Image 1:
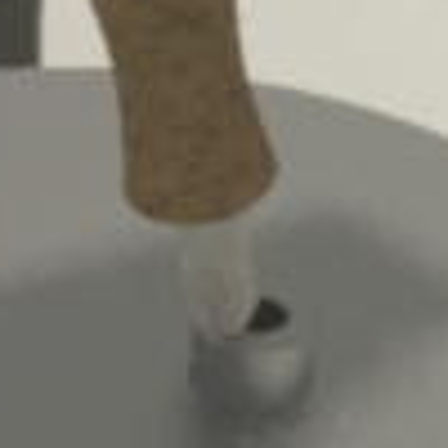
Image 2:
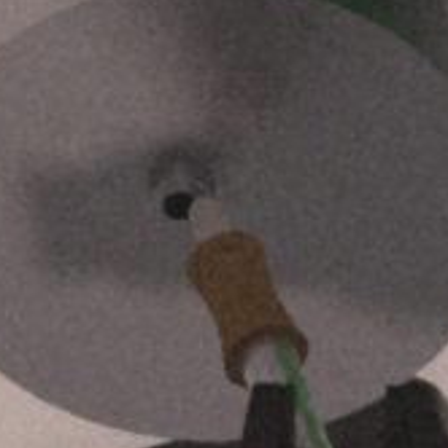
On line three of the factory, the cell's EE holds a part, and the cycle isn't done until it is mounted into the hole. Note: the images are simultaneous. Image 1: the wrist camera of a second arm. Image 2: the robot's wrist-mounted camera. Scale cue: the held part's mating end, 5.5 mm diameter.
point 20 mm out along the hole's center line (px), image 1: (271, 105)
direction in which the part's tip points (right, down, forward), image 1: [0.15, 0.72, 0.68]
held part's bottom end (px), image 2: (201, 204)
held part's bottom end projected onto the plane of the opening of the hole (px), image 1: (228, 329)
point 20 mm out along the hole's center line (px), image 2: (177, 285)
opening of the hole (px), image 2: (180, 206)
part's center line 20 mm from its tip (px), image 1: (192, 135)
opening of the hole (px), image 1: (255, 313)
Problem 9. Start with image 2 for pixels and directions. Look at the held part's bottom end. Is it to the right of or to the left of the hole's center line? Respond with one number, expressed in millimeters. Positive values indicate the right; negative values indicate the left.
3.4
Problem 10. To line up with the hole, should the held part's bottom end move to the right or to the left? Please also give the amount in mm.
3.4 mm left
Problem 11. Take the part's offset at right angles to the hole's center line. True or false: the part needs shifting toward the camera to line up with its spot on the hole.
False
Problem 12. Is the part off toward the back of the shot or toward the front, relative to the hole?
Toward the front
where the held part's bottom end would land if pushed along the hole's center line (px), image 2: (201, 202)
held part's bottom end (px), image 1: (228, 323)
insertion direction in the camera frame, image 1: [-0.05, 0.82, 0.57]
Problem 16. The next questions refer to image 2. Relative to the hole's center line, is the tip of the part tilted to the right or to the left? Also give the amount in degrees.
14° left
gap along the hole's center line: 0.5 mm
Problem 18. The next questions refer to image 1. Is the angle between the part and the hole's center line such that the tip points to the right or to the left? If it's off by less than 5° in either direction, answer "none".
right
